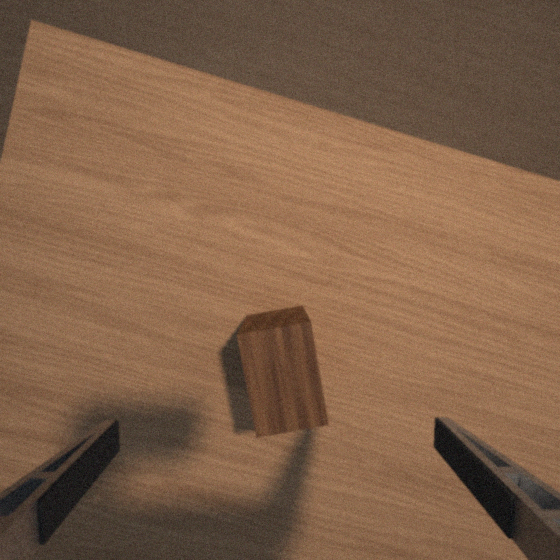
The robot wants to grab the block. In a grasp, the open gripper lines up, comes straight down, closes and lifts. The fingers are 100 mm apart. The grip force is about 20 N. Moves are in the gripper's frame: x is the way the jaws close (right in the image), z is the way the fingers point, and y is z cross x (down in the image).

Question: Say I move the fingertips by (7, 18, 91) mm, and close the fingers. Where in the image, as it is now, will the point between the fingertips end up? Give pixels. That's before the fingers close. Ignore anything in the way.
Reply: (288, 377)

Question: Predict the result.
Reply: It's held firmly, and lifts cleanly.

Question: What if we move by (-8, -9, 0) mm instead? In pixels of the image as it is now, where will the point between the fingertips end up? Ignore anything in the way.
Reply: (251, 406)

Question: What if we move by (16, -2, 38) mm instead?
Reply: (313, 381)

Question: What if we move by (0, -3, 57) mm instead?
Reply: (277, 363)

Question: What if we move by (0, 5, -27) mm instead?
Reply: (277, 518)

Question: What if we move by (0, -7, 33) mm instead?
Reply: (277, 374)

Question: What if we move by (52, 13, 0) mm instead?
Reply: (439, 471)
